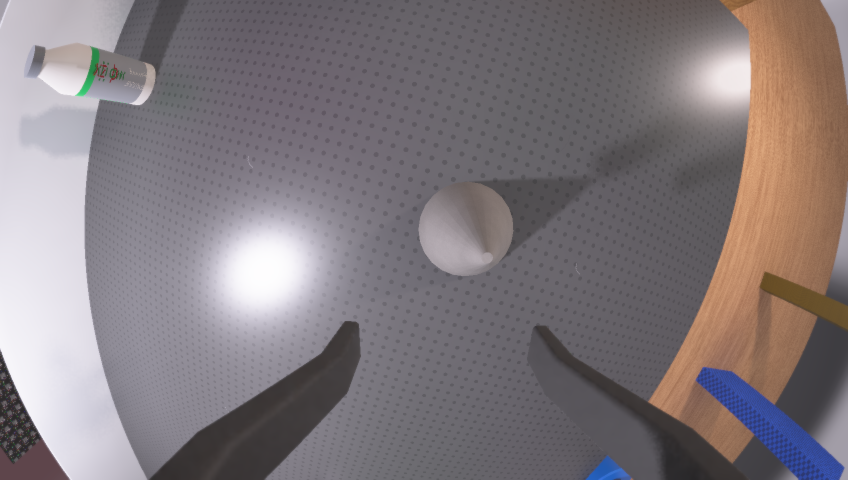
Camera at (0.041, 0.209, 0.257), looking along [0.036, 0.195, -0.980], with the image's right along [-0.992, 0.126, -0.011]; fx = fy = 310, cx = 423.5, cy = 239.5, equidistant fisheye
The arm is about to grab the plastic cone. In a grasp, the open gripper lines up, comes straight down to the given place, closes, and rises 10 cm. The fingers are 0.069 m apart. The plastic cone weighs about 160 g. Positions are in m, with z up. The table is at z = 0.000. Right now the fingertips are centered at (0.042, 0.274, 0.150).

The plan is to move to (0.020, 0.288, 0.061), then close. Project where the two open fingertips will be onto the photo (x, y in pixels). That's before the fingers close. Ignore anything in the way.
(422, 289) and (521, 291)

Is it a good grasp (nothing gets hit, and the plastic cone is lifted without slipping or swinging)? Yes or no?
No
